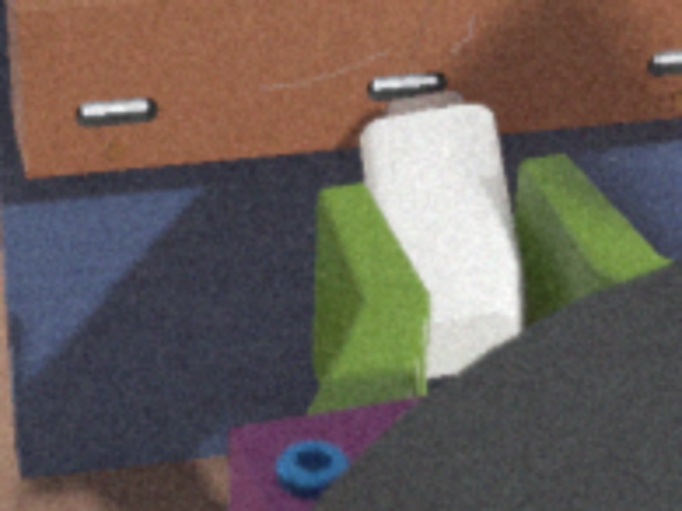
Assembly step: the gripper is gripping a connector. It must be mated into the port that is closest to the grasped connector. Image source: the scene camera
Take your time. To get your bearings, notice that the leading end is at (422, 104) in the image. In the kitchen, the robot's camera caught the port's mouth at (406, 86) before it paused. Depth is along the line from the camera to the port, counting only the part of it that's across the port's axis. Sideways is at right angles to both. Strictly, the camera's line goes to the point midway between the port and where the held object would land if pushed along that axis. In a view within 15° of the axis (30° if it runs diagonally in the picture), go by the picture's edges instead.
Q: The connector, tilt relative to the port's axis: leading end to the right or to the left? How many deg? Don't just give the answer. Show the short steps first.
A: Leading end at (422, 104)
30 mm back along its center line: (451, 286)
If it were straight, that would be at (498, 271)
The difference has a component of 49.5 px to the left
At about 10.62 px/mm, that's 49.5 / 10.62 = 4.7 mm
Its rear end leans asin(4.7 / 30) = 9° that way, so its leading end points to the right
Answer: right, 9 degrees
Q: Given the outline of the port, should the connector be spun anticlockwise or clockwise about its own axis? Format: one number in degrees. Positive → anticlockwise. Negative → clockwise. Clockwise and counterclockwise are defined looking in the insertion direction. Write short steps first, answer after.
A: Across its leading end, its midline runs from (383, 111) to (462, 97)
Matched to the port, that would run from (383, 104) to (462, 104)
So it's rolled about 11° anticlockwise
Answer: -11
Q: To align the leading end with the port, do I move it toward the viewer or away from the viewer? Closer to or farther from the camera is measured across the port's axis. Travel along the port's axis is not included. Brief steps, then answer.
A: Leading end at (422, 104), port at (406, 86)
Gap along the axis ≈ 2.6 mm
Pushed straight in, it lands at (416, 91)
Its miss has a component of 8.6 px away from the viewer
Scale that way ≈ 8.23 px/mm
Offset = 8.6 / 8.23 = 1.0 mm
Answer: toward
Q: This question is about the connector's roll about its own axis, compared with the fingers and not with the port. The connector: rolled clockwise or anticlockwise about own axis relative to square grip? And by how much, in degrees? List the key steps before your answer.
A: Across its leading end, its midline runs from (383, 111) to (462, 97)
Square in the fingers, that would run from (383, 104) to (462, 104)
So it's rolled about 12° anticlockwise
Answer: anticlockwise, 12 degrees
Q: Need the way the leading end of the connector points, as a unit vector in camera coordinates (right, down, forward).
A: [-0.06, -0.76, 0.64]
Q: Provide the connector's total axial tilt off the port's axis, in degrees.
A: 9 degrees
